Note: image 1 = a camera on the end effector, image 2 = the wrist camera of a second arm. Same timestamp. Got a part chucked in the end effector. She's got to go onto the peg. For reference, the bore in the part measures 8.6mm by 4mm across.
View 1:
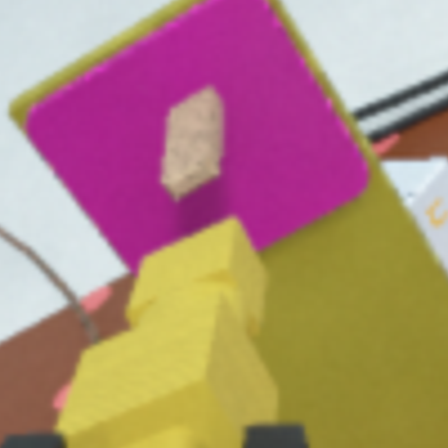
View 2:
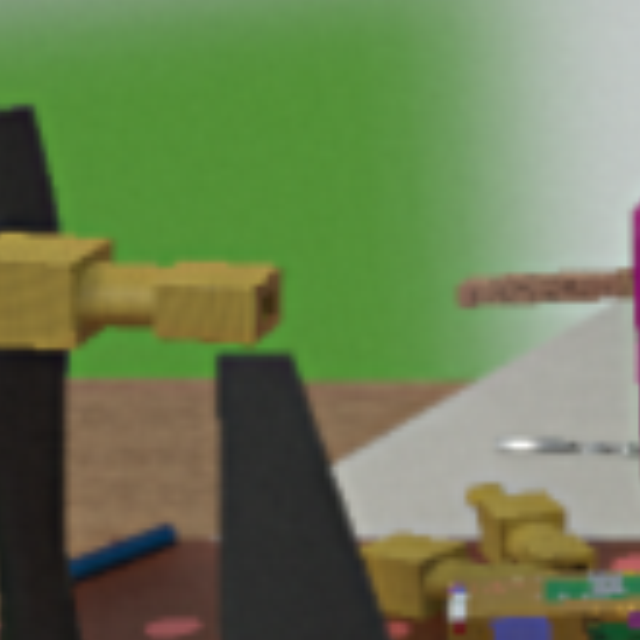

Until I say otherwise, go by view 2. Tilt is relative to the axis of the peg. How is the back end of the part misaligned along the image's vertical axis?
Tilted up
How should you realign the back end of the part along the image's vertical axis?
Tilt it down
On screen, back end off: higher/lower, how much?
Higher, 6°
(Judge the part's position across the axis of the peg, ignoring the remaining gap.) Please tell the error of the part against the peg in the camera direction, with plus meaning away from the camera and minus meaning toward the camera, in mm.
-3.4 mm
